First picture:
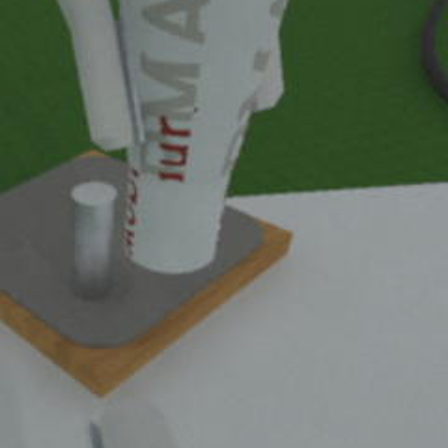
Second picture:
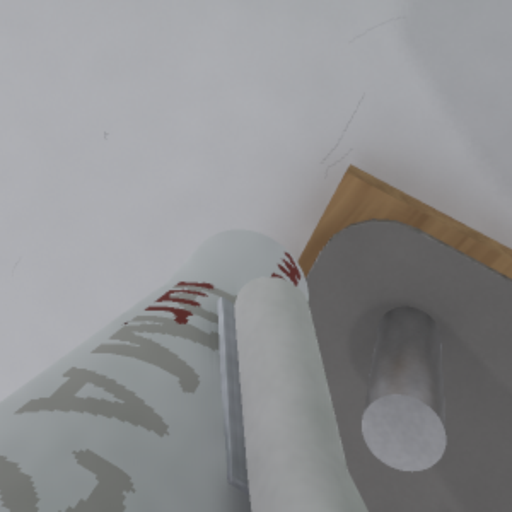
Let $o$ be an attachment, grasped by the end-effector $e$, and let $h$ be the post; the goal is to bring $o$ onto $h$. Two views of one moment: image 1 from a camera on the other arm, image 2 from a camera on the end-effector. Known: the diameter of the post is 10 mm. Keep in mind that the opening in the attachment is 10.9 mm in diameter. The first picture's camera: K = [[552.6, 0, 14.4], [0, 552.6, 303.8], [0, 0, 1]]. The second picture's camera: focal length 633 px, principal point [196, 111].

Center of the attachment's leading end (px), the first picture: [169, 248]
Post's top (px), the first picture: [94, 193]
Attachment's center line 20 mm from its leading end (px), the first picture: [181, 148]
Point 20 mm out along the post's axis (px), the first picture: [96, 105]
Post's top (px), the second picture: [403, 433]
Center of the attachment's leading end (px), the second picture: [245, 289]
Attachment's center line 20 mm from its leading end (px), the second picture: [196, 370]
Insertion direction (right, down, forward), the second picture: [0.34, -0.11, 0.93]
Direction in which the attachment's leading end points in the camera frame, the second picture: [0.33, -0.15, 0.93]
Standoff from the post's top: 0.5 mm
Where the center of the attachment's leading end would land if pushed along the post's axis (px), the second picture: [246, 288]
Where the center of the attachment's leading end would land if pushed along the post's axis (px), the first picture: [168, 250]
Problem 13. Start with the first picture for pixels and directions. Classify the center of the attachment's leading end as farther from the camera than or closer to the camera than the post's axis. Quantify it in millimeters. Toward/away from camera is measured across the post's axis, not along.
20.4 mm closer
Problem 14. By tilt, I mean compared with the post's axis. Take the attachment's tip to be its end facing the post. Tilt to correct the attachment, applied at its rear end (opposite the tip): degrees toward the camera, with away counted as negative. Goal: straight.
3°
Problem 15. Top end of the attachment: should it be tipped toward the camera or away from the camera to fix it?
toward
